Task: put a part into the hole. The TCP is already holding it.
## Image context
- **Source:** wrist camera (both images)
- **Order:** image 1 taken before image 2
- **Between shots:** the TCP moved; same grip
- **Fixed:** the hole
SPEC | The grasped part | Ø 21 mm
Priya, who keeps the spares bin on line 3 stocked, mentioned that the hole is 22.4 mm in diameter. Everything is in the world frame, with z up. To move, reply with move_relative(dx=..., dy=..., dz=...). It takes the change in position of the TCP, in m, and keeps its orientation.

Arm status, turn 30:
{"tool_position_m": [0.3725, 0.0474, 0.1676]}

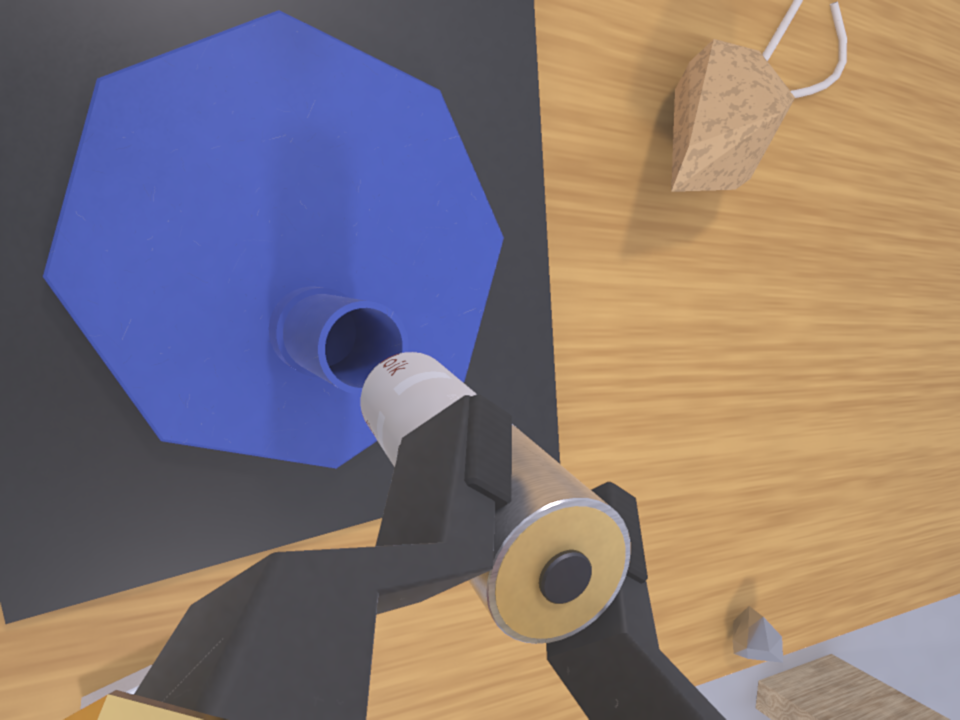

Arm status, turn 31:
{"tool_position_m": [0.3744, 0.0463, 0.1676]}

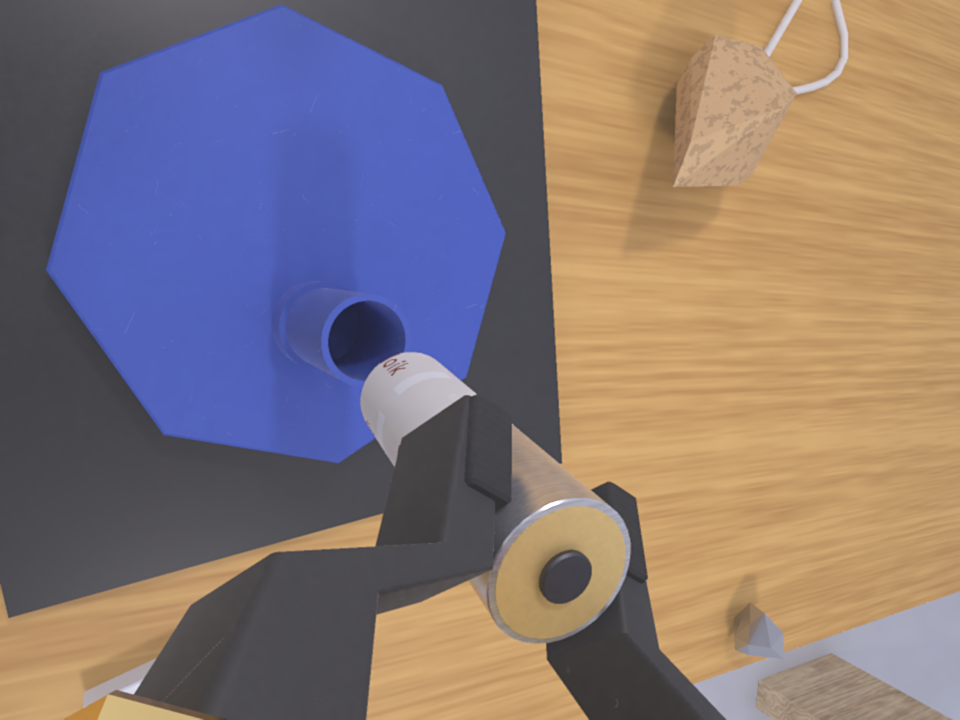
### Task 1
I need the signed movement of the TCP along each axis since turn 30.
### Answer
[0.0019, -0.0011, 0.0000]
